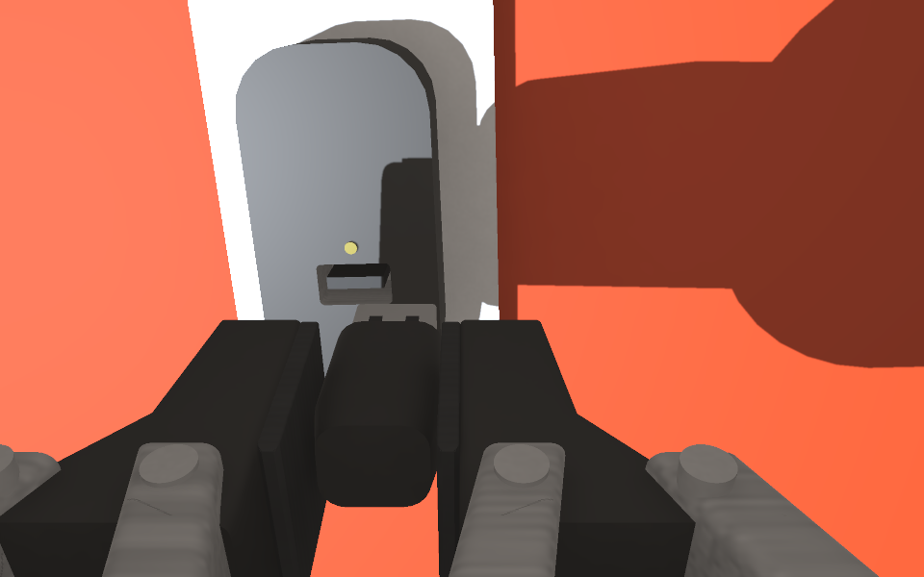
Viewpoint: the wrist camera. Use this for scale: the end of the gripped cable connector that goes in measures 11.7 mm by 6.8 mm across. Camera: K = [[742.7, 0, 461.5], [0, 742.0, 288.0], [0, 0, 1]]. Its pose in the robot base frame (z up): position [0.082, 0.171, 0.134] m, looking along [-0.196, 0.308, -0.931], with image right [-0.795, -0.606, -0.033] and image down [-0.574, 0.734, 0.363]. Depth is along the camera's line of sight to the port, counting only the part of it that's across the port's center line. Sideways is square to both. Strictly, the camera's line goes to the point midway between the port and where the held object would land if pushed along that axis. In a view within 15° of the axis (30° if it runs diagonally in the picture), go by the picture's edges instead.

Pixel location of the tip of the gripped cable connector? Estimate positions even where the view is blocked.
[397, 324]

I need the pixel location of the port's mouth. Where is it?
[354, 284]

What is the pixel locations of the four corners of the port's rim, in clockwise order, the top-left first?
[315, 264], [389, 263], [392, 303], [320, 305]

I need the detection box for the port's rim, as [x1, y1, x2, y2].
[315, 263, 392, 305]

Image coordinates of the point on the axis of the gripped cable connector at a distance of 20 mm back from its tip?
[385, 393]

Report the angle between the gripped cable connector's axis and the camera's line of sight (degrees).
26

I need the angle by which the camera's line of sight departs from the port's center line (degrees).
23

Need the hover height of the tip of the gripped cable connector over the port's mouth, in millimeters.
11

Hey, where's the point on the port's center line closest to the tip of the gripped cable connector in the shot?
[341, 312]

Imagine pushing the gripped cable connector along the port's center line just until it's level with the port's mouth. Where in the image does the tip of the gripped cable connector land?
[405, 295]

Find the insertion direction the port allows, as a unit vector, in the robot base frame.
[0.00, 0.00, -1.00]

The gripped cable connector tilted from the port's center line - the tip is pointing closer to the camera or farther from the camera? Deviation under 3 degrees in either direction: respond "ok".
ok

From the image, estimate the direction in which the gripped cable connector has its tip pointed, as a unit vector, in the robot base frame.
[0.05, 0.01, -1.00]

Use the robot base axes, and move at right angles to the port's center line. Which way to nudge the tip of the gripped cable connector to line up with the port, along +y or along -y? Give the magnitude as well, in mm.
4 mm +y

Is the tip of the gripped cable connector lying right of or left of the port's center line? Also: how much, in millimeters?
8 mm right

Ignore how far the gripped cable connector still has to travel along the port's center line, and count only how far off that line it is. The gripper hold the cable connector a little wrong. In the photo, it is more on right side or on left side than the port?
Right side

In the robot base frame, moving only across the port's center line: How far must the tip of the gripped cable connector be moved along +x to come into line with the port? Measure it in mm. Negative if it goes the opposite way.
+8

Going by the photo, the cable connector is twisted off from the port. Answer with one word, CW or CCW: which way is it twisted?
CW

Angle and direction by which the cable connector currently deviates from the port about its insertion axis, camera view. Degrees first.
2° clockwise
